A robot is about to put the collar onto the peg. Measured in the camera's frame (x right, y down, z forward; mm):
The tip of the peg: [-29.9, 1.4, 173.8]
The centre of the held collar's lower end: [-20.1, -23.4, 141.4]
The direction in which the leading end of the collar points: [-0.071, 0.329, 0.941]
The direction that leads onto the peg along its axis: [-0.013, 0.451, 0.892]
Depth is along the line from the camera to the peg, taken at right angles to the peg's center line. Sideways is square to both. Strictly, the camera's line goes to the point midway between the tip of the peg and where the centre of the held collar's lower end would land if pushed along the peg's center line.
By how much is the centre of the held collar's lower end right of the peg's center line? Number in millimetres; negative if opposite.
11.1
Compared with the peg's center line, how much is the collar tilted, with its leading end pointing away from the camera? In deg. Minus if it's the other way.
8
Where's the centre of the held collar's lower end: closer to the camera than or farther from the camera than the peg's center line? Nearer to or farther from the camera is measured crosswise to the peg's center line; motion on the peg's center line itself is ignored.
farther
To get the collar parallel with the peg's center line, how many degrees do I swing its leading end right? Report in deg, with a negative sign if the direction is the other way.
1
